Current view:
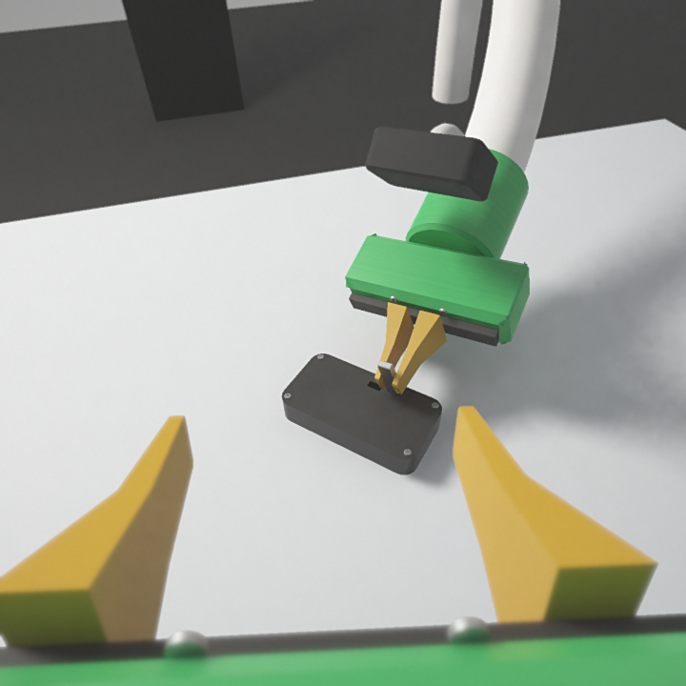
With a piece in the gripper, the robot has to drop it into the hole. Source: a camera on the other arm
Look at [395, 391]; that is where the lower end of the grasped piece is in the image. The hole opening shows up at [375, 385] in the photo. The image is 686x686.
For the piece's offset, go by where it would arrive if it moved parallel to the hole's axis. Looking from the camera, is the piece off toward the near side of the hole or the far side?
Near side

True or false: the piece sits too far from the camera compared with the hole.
False

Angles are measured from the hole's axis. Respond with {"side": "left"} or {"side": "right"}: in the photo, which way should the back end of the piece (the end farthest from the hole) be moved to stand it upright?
{"side": "right"}

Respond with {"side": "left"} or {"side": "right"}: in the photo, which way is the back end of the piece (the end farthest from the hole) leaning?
{"side": "left"}

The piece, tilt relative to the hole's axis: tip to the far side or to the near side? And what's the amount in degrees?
7° to the far side

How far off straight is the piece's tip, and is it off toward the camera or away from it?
7°, away from the camera

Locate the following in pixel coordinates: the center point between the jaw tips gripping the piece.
[387, 387]

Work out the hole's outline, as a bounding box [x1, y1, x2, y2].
[367, 380, 383, 391]

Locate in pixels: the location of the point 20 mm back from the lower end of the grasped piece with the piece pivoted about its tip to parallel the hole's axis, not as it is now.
[396, 370]

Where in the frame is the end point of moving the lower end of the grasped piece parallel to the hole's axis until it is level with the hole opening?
[395, 393]

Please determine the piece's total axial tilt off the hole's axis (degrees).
15
